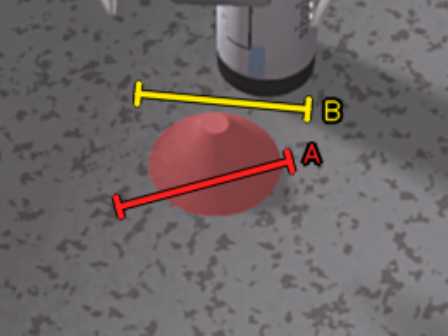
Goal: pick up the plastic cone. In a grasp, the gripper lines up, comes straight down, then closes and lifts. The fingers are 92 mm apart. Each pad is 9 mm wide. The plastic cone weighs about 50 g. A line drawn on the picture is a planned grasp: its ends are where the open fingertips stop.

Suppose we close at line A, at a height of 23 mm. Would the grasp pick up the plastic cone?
No.
